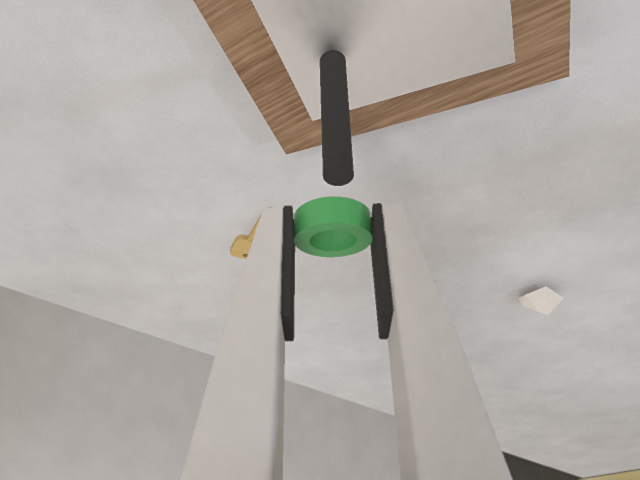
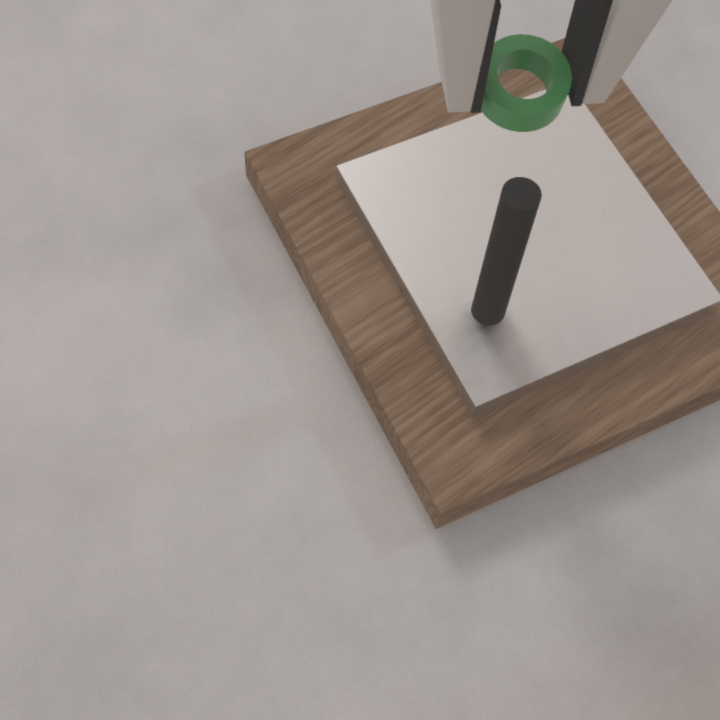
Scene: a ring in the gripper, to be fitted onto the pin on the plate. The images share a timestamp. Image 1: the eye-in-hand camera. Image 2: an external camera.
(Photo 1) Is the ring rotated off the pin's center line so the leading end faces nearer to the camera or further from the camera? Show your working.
Leading end at [332, 215]
10 mm back along its center line: [333, 248]
If it were straight, that would be at [333, 245]
The difference has a component of 3.1 px further from the camera
At about 2.11 px/mm, that's 3.1 / 2.11 = 1.5 mm
Its back end leans asin(1.5 / 10) = 9° that way, so its leading end points nearer to the camera
Final answer: Nearer

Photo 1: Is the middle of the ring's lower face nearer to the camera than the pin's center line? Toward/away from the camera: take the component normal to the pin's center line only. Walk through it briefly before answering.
Photo 1: leading end at [332, 215], pin at [338, 175]
Photo 2: leading end at [519, 92], pin at [521, 193]
Let g be the gap along the axis, d the offset away from photo 1's camera, and s the offset to the right in photo 1
s ≈ -2.3 mm
In photo 1 it looks 10.7 mm out along the axis: 0.75 g + 0.66 d + 0.01 s = 10.7
In photo 2 it looks 22.0 mm out along the axis: 0.6 g - 0.72 d + 0.34 s = 22.0
Solving: g = 24.3 mm, d = -11.4 mm
Final answer: Yes

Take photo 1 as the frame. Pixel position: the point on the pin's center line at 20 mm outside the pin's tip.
[340, 226]

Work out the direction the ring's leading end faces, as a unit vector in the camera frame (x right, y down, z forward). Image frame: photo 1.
[-0.02, -0.89, 0.45]

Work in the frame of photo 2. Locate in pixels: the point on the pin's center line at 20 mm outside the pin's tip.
[536, 142]

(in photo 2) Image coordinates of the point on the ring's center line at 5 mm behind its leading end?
[523, 80]

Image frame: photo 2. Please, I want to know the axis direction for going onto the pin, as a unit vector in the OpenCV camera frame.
[-0.05, 0.46, 0.89]

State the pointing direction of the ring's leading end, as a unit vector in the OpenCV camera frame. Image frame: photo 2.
[-0.06, 0.33, 0.94]

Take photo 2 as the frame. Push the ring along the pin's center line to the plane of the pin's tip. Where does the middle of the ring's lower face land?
[502, 157]

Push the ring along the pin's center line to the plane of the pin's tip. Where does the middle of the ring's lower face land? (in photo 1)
[329, 151]
